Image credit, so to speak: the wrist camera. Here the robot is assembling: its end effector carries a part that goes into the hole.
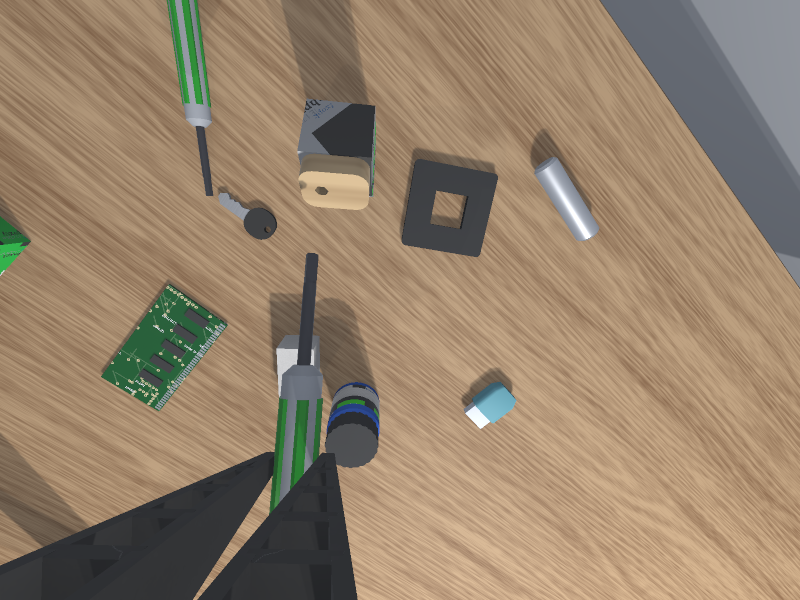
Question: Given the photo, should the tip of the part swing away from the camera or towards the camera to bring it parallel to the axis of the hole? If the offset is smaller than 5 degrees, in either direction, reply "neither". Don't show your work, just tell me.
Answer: away
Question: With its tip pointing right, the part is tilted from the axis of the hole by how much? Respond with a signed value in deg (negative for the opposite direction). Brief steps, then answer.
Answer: Tip at (312, 254)
50 mm back along its center line: (300, 408)
If it were straight, that would be at (291, 410)
The difference has a component of 9.3 px right
At about 3.51 px/mm, that's 9.3 / 3.51 = 2.6 mm
Its back end leans asin(2.6 / 50) = 3° that way, so its tip points left
=> -3
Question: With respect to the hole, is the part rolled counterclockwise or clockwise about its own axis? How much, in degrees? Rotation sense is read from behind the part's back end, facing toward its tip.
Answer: Can't tell exactly from this view: probably between 5 degrees clockwise and 26 degrees counterclockwise. A closer look or another angle would help.
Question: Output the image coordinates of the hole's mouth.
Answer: (321, 190)
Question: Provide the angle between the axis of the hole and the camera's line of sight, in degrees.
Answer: 50
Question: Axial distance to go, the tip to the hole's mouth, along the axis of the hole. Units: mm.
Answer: 26.6 mm
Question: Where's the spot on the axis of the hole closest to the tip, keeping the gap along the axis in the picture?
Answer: (313, 254)
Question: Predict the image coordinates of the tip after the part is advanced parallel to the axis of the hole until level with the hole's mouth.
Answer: (321, 190)
